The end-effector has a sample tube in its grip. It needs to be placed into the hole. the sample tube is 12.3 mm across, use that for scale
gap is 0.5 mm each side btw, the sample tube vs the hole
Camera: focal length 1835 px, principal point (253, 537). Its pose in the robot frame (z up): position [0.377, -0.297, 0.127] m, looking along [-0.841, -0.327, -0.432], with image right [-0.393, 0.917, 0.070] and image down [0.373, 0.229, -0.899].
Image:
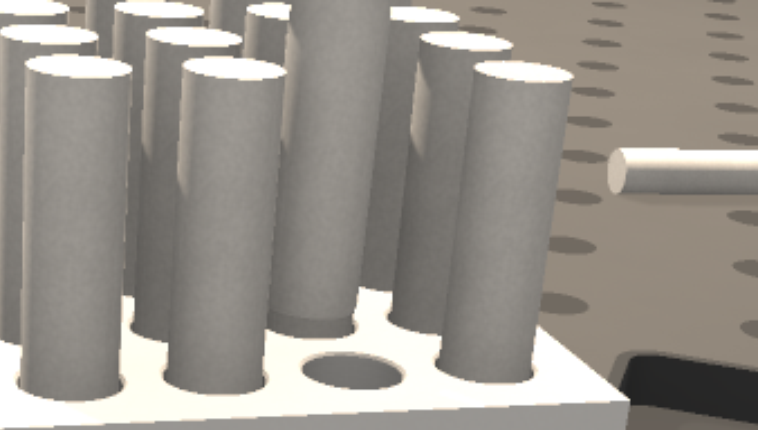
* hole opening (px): (352, 370)
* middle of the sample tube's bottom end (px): (308, 308)
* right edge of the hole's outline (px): (403, 374)
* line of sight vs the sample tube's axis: 76.4°
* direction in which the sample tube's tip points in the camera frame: [-0.09, 0.93, 0.36]
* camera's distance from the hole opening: 24.2 cm
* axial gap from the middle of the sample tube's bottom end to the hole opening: 0.008 m
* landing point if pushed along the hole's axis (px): (303, 365)
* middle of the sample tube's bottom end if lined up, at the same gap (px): (358, 312)

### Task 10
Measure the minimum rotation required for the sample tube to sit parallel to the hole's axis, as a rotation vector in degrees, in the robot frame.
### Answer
[-1, 5, 0]

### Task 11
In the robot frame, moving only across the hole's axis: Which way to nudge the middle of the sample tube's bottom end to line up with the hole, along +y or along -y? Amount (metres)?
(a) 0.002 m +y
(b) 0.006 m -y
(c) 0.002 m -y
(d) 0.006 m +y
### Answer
d

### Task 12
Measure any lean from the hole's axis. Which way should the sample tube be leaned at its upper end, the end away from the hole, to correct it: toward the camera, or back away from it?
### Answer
Toward the camera

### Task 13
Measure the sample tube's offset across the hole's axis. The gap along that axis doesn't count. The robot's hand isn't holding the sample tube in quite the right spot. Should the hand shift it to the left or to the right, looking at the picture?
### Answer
It should shift it to the right.

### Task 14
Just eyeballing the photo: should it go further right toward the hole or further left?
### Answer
It should go further right.

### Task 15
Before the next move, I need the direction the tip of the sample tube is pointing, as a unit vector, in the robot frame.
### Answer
[0.08, 0.01, -1.00]

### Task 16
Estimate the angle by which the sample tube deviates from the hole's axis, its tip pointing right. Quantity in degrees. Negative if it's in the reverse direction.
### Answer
-1.0

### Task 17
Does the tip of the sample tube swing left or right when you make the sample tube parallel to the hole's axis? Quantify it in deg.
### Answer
right, 1.0°
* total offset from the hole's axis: 0.006 m
